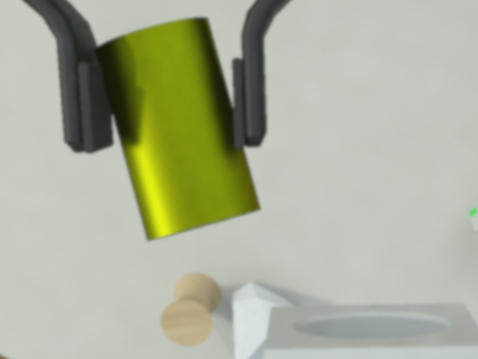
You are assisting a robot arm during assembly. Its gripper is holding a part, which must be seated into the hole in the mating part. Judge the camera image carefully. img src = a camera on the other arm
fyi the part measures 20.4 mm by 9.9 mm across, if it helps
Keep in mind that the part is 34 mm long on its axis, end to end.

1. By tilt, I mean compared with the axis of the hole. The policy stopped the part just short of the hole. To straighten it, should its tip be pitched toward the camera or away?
Its tip should be pitched away from the camera.
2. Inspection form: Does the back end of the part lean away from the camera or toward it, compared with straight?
The back end leans 11.7° away from the camera.
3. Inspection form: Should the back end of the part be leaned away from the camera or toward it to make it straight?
The back end should be leaned 11.7° toward the camera.
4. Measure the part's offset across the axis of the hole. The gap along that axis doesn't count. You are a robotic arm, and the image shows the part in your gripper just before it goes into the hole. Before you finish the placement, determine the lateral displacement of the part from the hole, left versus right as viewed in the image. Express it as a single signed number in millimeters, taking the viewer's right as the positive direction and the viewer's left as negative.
-26.0 mm
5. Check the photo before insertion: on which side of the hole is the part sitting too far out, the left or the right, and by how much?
The left, 26.0 mm
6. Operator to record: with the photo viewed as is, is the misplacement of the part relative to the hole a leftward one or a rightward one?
Leftward
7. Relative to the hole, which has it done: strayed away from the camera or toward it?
away
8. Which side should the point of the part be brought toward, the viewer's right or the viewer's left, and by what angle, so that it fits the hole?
The viewer's left, 13.6°
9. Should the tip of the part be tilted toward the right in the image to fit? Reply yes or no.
no
